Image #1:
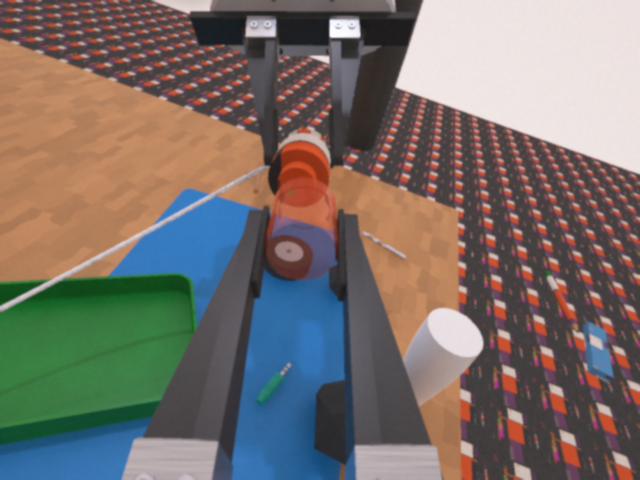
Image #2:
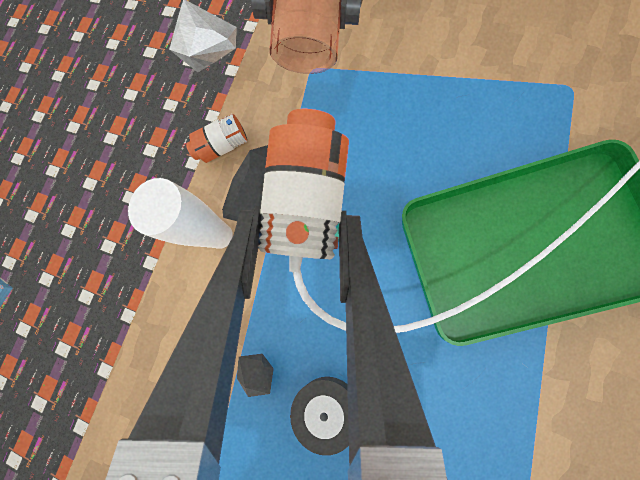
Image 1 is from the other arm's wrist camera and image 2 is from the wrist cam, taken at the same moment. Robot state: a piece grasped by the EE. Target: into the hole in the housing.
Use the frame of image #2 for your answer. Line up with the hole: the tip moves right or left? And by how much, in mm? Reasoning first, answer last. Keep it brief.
Tip at (311, 117), hole at (303, 56)
Gap along the axis ≈ 21.7 mm
Pushed straight in, it lands at (316, 60)
Its miss has a component of 12.8 px right
Scale that way ≈ 2.75 px/mm
Offset = 12.8 / 2.75 = 4.7 mm
Answer: Left, 4.7 mm
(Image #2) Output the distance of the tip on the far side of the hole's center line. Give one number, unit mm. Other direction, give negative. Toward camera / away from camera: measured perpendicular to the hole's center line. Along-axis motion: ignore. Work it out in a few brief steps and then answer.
Image #2: tip at (311, 117), hole at (303, 56)
Image #1: tip at (296, 185), hole at (305, 205)
Let g be the gap along the axis, d the offset away from image #2's camera, and s the offset to the right in image #2
s ≈ 4.6 mm
In image #2 it looks 19.3 mm out along the axis: 0.86 g + 0.51 d - 0.01 s = 19.3
In image #1 it looks 8.8 mm out along the axis: 0.48 g - 0.87 d - 0.11 s = 8.8
Solving: g = 21.7 mm, d = 1.3 mm
Answer: +1.3
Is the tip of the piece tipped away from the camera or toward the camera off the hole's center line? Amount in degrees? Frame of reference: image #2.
Toward, 4°
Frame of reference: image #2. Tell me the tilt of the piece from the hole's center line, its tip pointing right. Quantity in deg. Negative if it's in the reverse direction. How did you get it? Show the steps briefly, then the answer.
Tip at (311, 117)
50 mm back along its center line: (296, 255)
If it were straight, that would be at (301, 255)
The difference has a component of 5.3 px left
At about 2.83 px/mm, that's 5.3 / 2.83 = 1.9 mm
Its back end leans asin(1.9 / 50) = 2° that way, so its tip points right
Answer: +2
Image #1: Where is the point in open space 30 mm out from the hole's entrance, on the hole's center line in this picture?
(307, 174)
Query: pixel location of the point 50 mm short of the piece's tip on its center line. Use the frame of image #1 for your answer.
(305, 152)
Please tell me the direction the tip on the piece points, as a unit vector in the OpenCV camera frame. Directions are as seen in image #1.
[-0.04, 0.49, -0.87]
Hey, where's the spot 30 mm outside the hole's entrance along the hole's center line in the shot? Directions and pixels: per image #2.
(297, 137)
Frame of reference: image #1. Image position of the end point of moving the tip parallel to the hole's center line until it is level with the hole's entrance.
(293, 208)
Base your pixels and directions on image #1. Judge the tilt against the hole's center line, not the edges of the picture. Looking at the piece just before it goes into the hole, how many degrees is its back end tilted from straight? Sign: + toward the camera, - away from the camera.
-4°
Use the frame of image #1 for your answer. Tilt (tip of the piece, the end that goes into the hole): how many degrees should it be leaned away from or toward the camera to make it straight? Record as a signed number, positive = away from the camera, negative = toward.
4°
